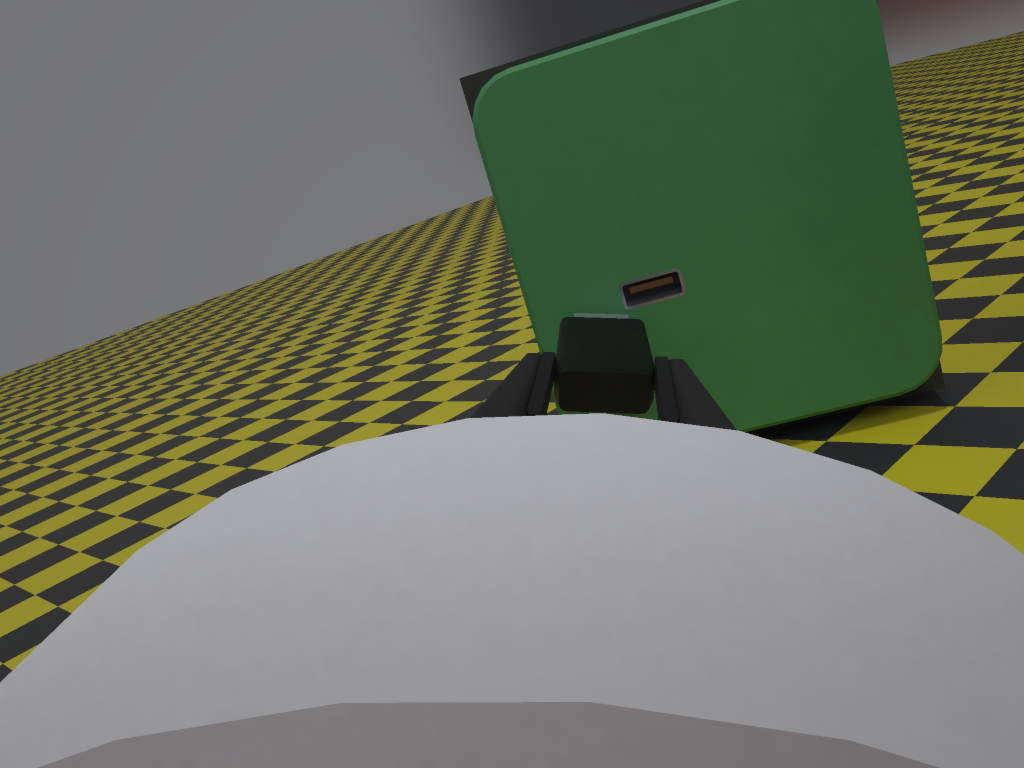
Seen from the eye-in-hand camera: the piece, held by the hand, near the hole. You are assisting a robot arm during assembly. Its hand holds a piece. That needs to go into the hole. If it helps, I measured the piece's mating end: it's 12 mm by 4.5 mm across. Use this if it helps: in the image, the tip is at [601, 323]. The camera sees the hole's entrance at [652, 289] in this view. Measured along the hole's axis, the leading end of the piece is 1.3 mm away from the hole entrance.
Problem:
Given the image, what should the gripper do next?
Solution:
Tilt the piece's rear end 2° to the left, pivoting on its tip. Turn it 18° anticlockwise, as seen from its rear end. Move the piece 10.9 mm to the right and 7.6 mm toward the top of the picture. Then push it straight in.
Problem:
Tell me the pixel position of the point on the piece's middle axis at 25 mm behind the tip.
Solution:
[602, 351]
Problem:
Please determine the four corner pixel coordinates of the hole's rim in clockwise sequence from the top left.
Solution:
[621, 286], [677, 271], [683, 292], [627, 307]
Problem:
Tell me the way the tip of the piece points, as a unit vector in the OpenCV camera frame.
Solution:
[0.07, -0.28, 0.96]
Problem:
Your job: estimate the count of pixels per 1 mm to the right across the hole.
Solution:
4.6
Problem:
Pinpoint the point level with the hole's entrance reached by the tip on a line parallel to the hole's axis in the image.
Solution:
[601, 322]
